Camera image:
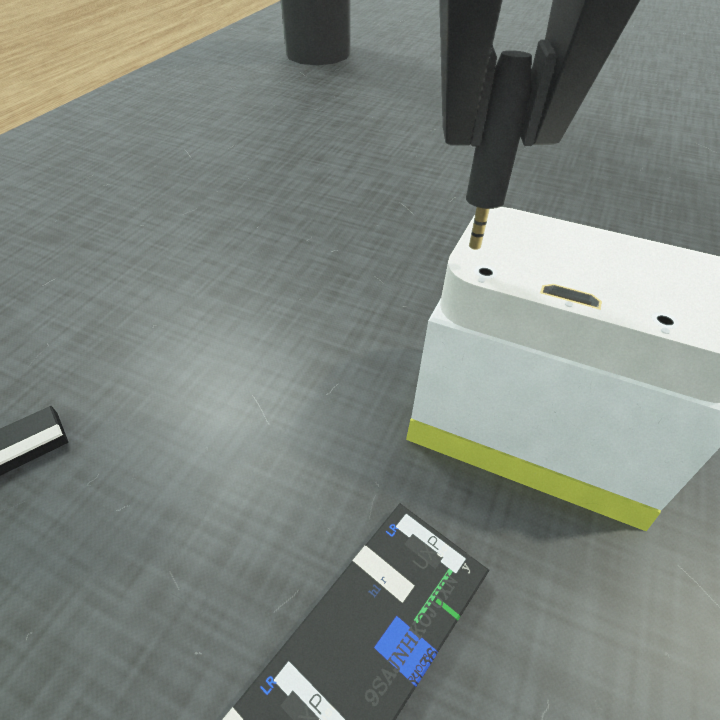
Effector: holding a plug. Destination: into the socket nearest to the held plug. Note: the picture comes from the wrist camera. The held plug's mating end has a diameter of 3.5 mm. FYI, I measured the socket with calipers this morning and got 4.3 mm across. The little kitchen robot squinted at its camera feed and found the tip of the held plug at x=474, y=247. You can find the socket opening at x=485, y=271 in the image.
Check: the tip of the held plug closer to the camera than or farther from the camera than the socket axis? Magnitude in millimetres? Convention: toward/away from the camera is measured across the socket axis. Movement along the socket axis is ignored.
1.1 mm farther

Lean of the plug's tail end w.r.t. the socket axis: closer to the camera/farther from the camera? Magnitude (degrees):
1° farther

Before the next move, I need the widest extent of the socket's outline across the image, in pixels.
15

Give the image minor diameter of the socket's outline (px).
8

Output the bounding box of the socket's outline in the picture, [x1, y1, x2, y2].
[478, 267, 493, 276]

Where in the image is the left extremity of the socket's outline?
x=478, y=270

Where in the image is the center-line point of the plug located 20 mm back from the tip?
x=489, y=177

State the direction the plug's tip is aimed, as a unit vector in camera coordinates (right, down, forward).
[-0.03, 0.73, 0.68]

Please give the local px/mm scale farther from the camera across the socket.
1.9

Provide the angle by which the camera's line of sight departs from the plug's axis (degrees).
61

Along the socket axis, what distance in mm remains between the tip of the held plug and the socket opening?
6.2 mm

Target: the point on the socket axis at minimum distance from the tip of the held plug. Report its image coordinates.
x=490, y=253

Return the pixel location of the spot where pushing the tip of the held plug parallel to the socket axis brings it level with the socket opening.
x=470, y=266

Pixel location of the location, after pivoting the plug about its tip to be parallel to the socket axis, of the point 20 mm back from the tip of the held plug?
x=490, y=178

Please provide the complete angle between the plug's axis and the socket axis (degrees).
1
